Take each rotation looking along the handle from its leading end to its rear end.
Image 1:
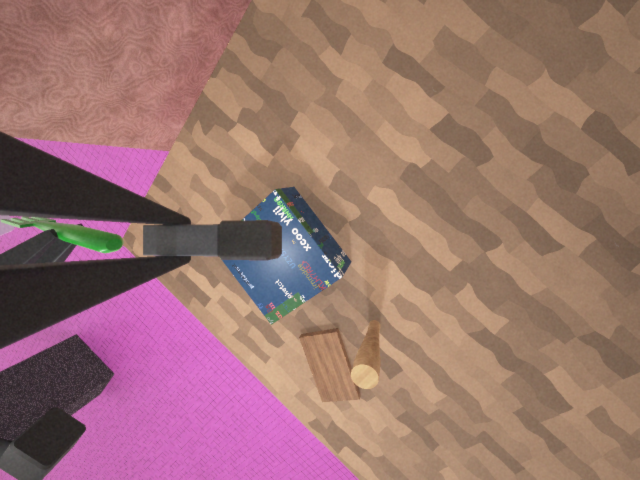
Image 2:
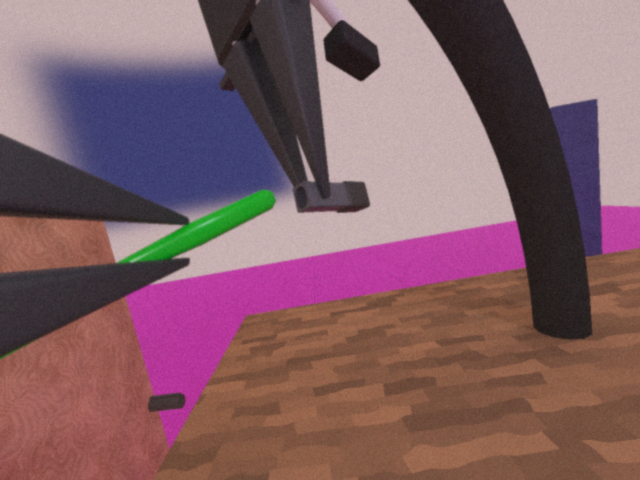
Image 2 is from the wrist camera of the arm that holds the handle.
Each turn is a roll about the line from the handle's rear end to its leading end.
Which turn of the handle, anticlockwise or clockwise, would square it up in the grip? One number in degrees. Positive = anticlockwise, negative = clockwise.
-3
